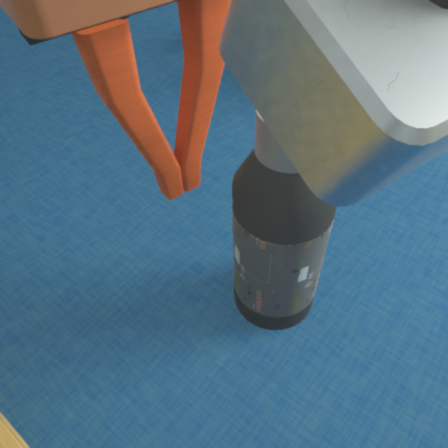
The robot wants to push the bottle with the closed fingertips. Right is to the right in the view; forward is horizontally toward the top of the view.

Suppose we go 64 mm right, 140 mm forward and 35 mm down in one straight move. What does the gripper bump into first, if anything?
Nothing
